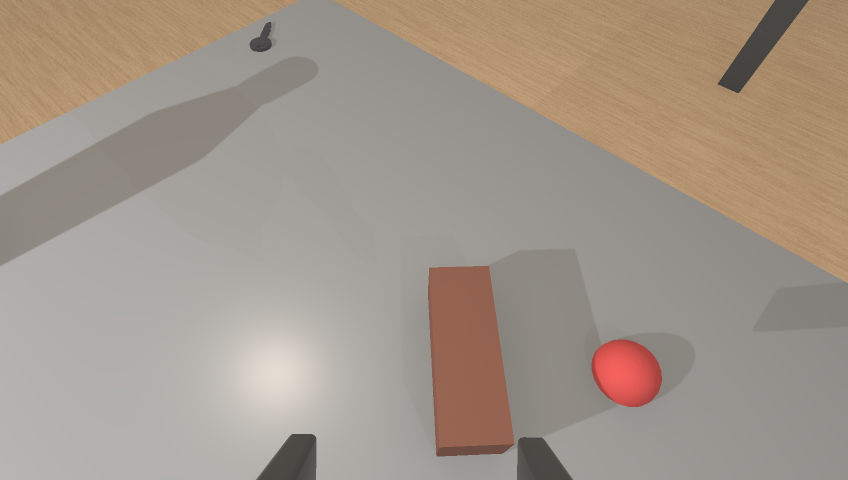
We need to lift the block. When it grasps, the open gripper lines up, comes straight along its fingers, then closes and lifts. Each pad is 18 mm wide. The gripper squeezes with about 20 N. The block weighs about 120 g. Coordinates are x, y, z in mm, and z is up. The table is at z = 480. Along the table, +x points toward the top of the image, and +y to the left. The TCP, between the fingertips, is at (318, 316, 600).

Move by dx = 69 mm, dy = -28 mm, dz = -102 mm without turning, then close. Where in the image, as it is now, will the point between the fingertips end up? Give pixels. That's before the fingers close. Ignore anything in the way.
(463, 354)

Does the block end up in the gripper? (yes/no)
yes
